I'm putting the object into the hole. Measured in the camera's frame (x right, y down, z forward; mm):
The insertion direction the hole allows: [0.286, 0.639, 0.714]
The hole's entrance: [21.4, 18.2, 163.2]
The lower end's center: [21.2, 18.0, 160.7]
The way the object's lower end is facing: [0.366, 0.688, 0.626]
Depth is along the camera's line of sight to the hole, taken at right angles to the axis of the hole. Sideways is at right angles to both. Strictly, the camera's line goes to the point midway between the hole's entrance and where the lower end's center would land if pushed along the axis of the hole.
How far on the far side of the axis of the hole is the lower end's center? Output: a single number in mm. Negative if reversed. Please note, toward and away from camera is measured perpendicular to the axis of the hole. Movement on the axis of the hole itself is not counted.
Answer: -1.6
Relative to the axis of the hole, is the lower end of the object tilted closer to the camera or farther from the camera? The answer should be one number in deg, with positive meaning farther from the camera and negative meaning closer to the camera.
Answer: -6
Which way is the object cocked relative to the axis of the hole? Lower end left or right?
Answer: Right
